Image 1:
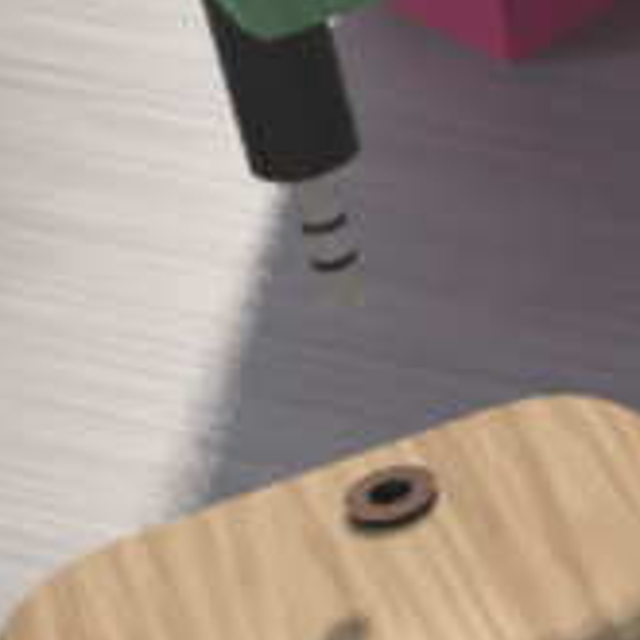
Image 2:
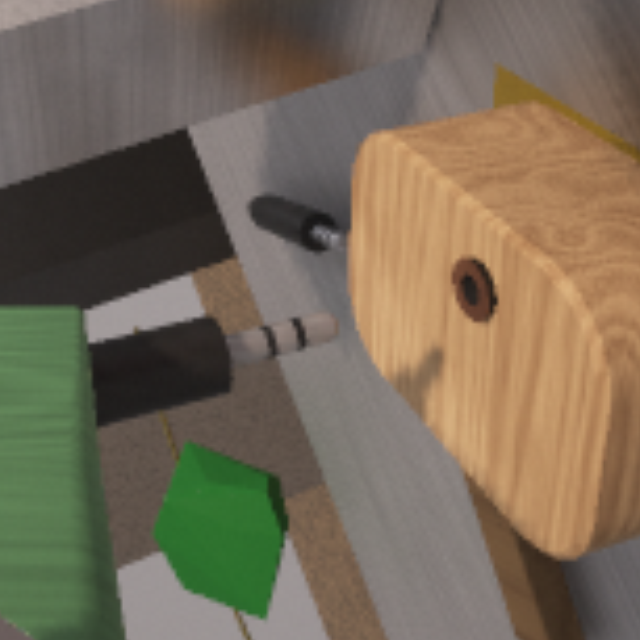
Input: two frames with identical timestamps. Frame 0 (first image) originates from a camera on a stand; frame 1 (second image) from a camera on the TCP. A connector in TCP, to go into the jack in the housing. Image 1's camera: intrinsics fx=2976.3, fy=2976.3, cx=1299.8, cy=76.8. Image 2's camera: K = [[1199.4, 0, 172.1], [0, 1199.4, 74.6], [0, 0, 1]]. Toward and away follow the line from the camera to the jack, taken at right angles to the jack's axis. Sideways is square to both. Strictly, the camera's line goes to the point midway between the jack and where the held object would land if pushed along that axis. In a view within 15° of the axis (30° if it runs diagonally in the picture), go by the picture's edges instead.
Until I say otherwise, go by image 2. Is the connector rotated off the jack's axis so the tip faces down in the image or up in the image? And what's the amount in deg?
0°

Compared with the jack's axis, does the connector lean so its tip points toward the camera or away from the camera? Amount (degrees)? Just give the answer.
0°

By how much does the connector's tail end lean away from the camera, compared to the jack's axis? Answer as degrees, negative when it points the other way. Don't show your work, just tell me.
0

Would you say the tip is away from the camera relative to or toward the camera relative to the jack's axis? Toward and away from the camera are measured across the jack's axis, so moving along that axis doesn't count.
Toward

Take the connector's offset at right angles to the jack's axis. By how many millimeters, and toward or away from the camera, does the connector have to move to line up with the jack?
0.8 mm away from the camera.
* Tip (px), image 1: (345, 304)
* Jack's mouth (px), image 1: (390, 492)
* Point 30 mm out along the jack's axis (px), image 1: (305, 184)
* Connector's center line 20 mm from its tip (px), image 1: (286, 88)
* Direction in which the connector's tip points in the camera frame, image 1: [0.08, 0.88, 0.48]
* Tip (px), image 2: (333, 324)
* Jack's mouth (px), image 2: (470, 290)
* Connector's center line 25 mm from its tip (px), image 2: (121, 378)
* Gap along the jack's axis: 18.2 mm
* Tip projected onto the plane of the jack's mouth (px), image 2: (473, 289)
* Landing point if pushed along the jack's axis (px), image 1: (395, 487)
